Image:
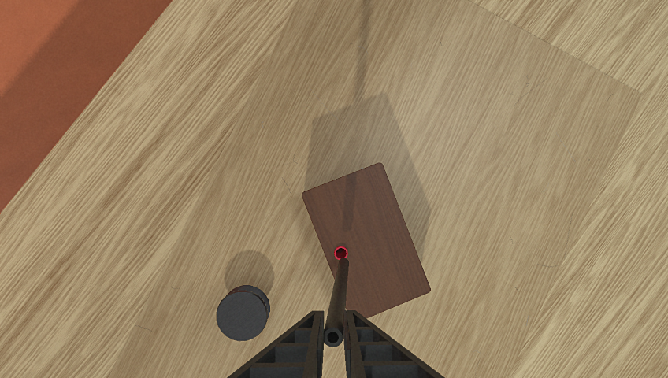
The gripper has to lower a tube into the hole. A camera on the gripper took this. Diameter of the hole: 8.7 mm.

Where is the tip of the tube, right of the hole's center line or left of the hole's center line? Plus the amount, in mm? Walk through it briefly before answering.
Tip at (343, 263), hole at (341, 253)
Gap along the axis ≈ 12.7 mm
Pushed straight in, it lands at (342, 259)
Its miss has a component of 1.5 px right
Scale that way ≈ 1.22 px/mm
Offset = 1.5 / 1.22 = 1.2 mm
Answer: right, 1.2 mm
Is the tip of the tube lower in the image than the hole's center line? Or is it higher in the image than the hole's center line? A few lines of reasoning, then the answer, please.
Tip at (343, 263), hole at (341, 253)
Gap along the axis ≈ 12.7 mm
Pushed straight in, it lands at (342, 259)
Its miss has a component of 6.3 px down in the image
Scale that way ≈ 1.22 px/mm
Offset = 6.3 / 1.22 = 5.2 mm
Answer: lower
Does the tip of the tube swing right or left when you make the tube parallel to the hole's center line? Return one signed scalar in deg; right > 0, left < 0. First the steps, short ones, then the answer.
Tip at (343, 263)
50 mm back along its center line: (341, 280)
If it were straight, that would be at (349, 279)
The difference has a component of 8.2 px left
At about 1.56 px/mm, that's 8.2 / 1.56 = 5.3 mm
Its back end leans asin(5.3 / 50) = 6° that way, so its tip points right
Answer: -6
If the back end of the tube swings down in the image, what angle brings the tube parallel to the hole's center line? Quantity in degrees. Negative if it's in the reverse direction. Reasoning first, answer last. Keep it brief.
Tip at (343, 263)
50 mm back along its center line: (341, 280)
If it were straight, that would be at (349, 279)
The difference has a component of 0.9 px down in the image
At about 1.56 px/mm, that's 0.9 / 1.56 = 0.6 mm
Its back end leans asin(0.6 / 50) = 1° that way, so its tip points up in the image
Answer: -1
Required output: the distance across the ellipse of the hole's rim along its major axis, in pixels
11 px
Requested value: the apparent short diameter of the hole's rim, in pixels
10 px
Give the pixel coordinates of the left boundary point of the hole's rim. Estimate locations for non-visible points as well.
(335, 253)
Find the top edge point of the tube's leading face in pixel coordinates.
(343, 257)
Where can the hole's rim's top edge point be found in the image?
(341, 248)
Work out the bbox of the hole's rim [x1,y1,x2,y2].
[335, 248, 346, 258]
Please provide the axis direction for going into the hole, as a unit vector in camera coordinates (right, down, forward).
[-0.06, 0.00, 1.00]
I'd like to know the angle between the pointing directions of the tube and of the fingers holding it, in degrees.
4°
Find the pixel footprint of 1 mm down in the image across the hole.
1.2
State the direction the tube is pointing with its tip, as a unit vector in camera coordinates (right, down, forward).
[0.05, -0.02, 1.00]
